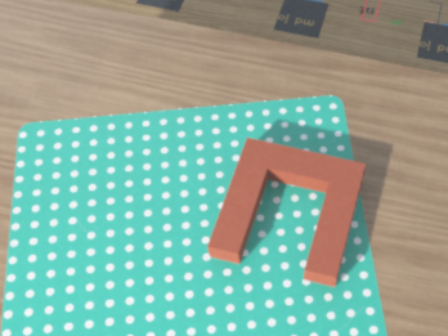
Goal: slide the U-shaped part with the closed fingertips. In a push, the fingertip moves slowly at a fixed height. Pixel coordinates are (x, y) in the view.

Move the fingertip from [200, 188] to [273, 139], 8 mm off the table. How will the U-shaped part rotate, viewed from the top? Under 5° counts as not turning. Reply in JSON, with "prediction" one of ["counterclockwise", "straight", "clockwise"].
{"prediction": "clockwise"}
